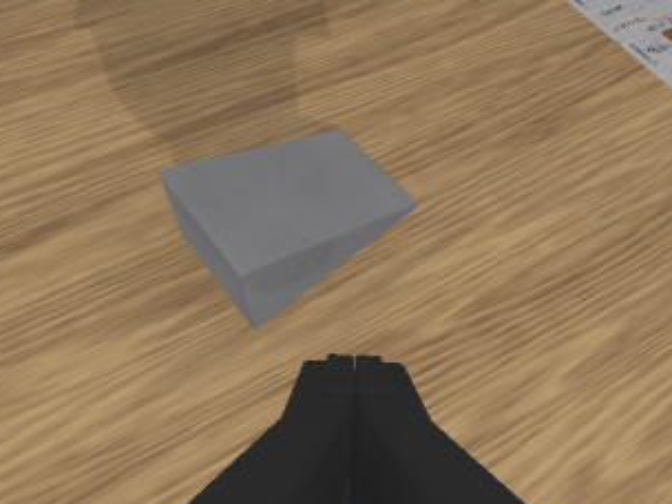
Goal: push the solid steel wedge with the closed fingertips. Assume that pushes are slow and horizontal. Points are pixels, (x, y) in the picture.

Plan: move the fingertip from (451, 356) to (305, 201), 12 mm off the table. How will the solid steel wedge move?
It slides, and turns counterclockwise by about 35° (seen from above).
